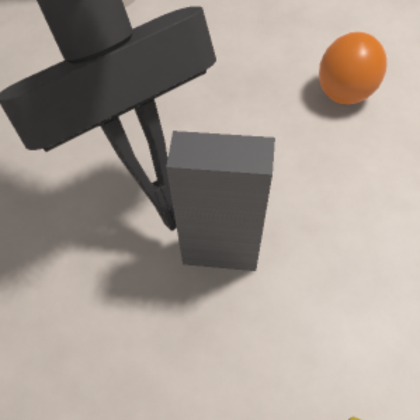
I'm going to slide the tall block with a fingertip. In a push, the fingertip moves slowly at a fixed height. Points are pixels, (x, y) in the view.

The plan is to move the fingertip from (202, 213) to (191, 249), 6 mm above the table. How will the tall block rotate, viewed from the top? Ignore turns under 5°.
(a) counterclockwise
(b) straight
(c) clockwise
a

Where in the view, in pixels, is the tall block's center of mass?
(221, 212)
